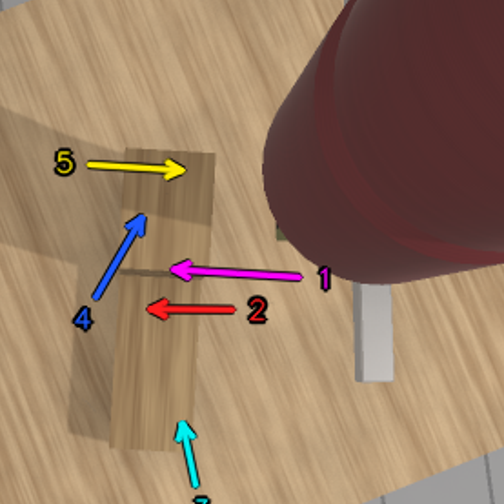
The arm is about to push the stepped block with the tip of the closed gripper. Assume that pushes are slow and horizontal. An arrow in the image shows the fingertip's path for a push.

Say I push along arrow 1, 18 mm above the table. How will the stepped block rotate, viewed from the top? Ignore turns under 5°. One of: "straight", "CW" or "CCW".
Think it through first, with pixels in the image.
The push goes from [299, 277] to [174, 269].
In the image, it goes mostly left.
The center of mass is at [161, 269].
The push's line passes through the center of mass.
Pushing left, through the center of mass, slides it with almost no turn.
Answer: straight
